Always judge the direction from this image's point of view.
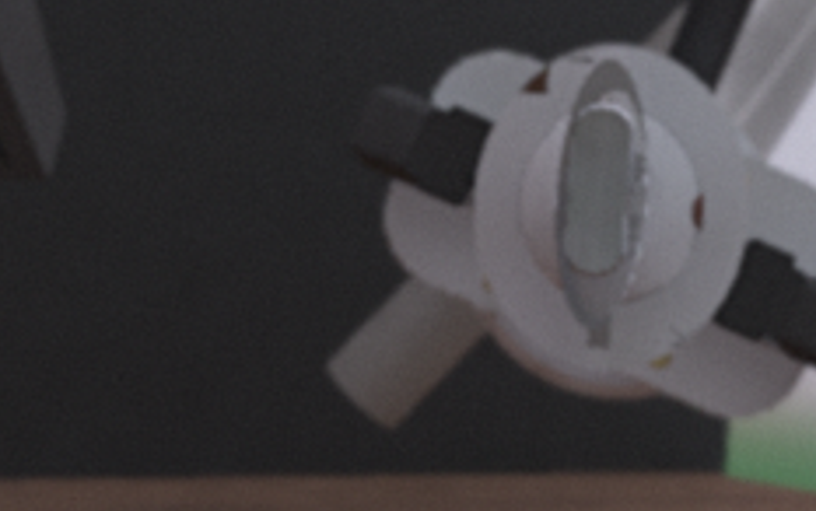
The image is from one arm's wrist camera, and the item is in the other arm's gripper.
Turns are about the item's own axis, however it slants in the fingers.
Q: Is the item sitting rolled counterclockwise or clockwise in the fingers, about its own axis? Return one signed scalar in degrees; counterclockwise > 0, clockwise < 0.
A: 20
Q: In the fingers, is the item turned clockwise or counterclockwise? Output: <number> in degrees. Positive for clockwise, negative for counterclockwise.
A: -20
